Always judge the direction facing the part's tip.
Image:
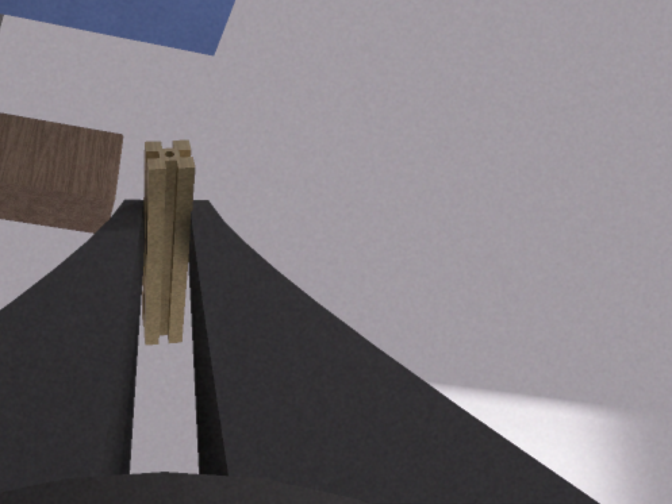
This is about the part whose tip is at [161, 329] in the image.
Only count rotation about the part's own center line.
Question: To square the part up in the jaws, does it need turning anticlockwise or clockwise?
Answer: Anticlockwise
